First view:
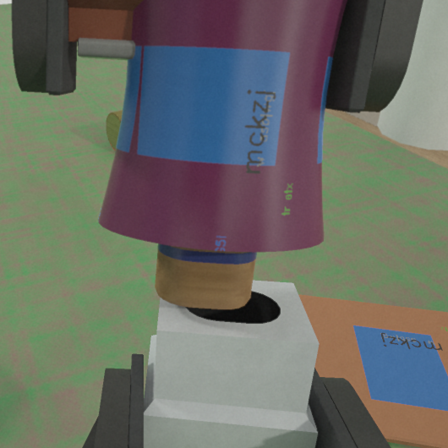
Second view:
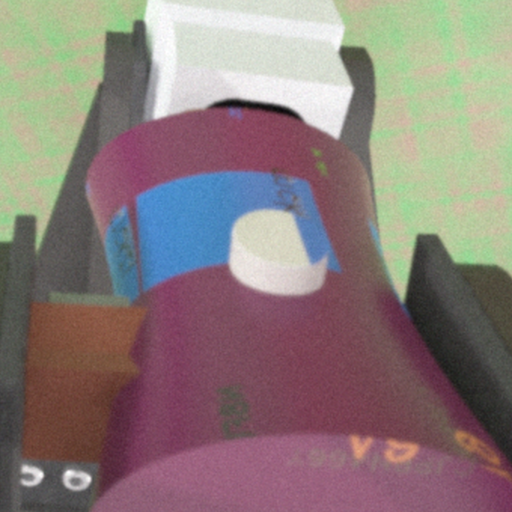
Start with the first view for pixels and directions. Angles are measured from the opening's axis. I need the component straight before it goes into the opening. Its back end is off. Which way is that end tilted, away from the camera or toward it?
Away from the camera.

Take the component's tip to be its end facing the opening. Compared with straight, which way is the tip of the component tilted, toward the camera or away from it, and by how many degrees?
Toward the camera, 5.2°

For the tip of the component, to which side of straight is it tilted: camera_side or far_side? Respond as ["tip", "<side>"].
["tip", "camera_side"]

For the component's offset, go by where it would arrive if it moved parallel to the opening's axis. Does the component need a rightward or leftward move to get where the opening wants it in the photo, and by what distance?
Rightward, 4.3 mm

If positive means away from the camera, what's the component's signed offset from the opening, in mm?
-1.1 mm

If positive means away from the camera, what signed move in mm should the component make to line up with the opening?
+1.1 mm

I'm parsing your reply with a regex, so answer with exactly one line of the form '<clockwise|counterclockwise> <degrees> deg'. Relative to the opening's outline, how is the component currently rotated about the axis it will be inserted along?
counterclockwise 4.9 deg

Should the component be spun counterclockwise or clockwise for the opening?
Clockwise

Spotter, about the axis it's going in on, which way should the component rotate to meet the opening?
Clockwise
